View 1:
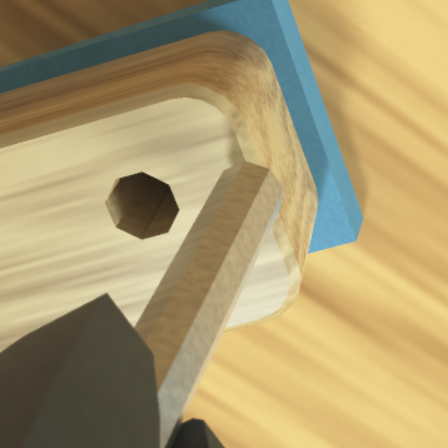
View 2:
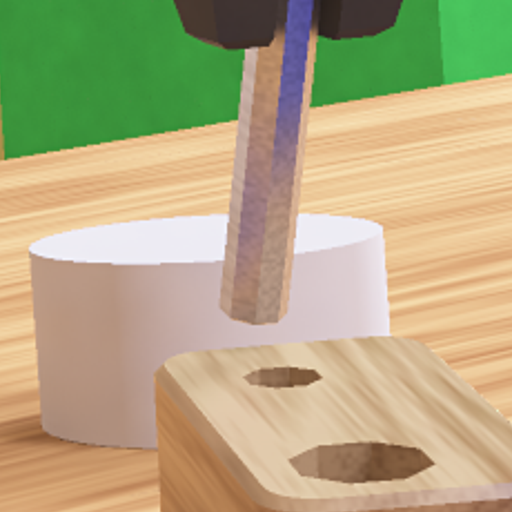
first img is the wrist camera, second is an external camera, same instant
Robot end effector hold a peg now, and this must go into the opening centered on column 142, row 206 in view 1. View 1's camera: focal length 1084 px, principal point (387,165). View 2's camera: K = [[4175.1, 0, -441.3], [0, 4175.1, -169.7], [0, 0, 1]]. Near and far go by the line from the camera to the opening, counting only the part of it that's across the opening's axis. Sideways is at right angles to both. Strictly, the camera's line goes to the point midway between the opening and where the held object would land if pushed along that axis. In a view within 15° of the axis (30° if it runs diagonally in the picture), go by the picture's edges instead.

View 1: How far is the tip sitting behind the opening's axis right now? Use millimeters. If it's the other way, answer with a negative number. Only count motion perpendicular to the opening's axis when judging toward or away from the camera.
-9
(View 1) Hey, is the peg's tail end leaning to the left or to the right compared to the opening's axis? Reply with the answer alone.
Left
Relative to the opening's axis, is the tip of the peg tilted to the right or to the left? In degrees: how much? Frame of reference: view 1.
Right, 3°
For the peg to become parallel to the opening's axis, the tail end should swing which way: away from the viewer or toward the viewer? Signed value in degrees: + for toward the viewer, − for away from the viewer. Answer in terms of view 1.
11
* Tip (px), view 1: (252,189)
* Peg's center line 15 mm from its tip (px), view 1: (209,271)
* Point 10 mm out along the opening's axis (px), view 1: (118,246)
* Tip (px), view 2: (252,312)
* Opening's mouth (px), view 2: (282,377)
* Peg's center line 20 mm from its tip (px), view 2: (271,140)
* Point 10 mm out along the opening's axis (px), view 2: (278,284)
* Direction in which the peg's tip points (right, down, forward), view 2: [-0.05, 0.96, 0.29]
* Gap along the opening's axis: 4 mm
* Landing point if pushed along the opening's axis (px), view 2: (254,344)
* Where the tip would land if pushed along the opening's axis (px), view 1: (257,176)
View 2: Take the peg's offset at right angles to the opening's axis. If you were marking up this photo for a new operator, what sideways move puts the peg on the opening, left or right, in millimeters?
Right, 3 mm
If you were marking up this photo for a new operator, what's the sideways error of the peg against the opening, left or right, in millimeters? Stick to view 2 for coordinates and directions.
Left, 3 mm
